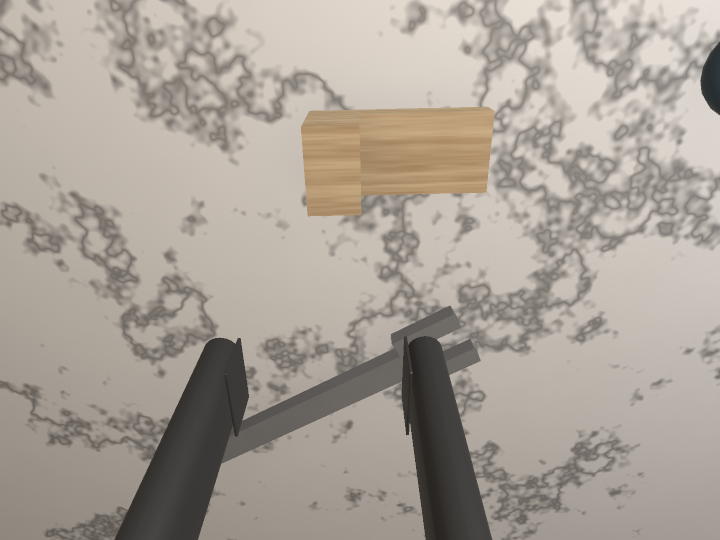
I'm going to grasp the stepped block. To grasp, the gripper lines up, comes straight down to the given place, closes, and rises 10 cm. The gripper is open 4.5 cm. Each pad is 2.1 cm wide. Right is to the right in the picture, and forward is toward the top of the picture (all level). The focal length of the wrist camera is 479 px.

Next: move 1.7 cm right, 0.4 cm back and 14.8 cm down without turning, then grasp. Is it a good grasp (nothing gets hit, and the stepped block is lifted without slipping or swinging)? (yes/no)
no
